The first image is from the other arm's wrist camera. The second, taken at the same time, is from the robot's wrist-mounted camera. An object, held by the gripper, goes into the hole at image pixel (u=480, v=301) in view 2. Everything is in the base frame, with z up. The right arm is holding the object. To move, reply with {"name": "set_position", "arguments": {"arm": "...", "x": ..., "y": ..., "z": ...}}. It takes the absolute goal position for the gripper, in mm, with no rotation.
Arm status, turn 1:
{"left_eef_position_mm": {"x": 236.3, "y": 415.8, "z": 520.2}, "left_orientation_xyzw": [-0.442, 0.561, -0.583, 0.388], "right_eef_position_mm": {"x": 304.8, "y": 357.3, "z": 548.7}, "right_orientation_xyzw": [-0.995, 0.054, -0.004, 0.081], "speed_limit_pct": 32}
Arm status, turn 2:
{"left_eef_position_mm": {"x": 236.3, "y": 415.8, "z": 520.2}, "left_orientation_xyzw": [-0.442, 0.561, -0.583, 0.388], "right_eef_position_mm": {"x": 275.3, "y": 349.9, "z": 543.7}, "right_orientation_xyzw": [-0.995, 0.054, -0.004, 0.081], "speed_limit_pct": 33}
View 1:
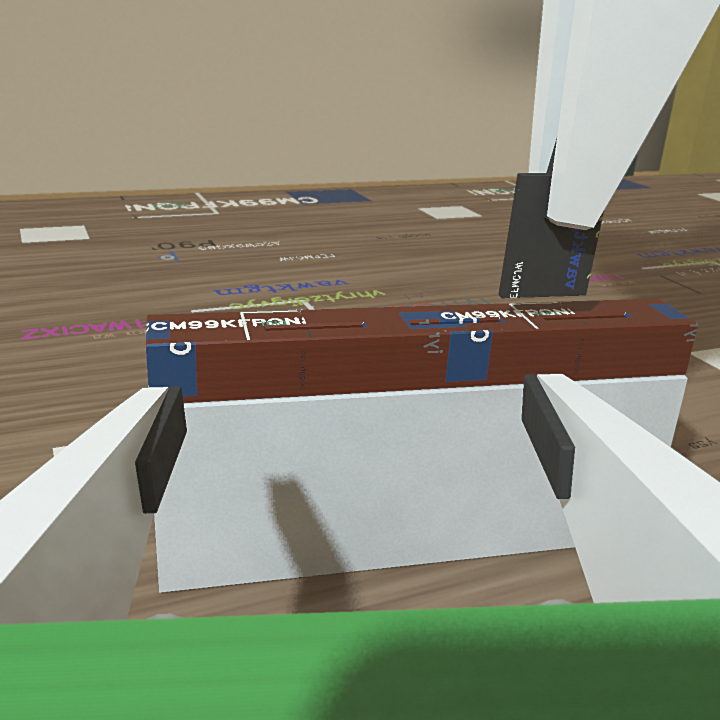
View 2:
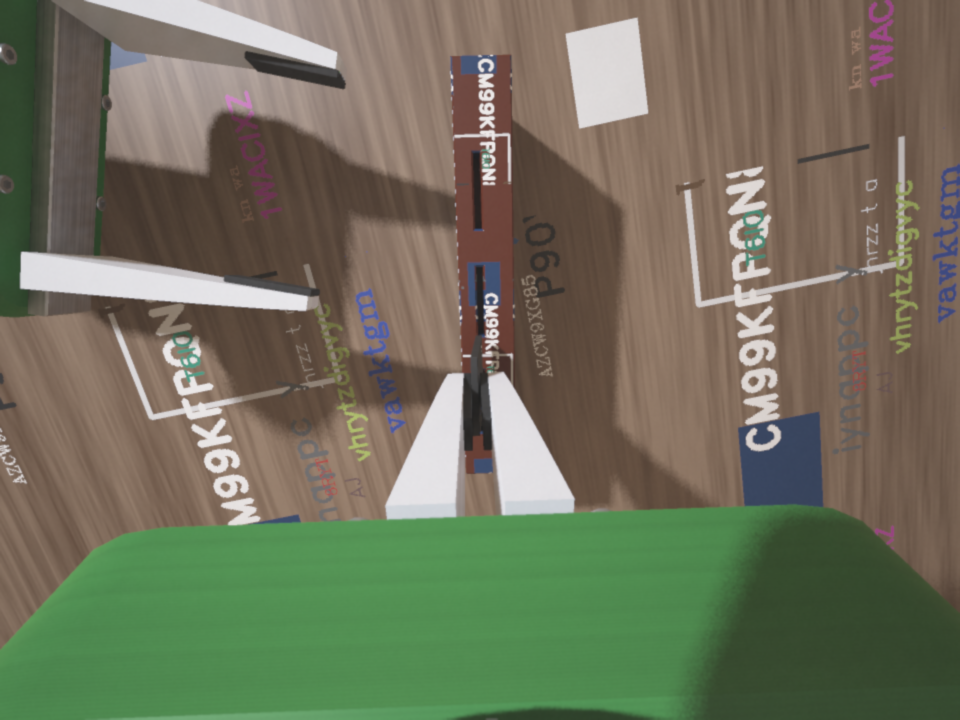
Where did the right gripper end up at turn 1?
{"x": 304.8, "y": 357.3, "z": 548.7}
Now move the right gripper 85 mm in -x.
{"name": "set_position", "arguments": {"arm": "right", "x": 190.3, "y": 349.9, "z": 543.7}}
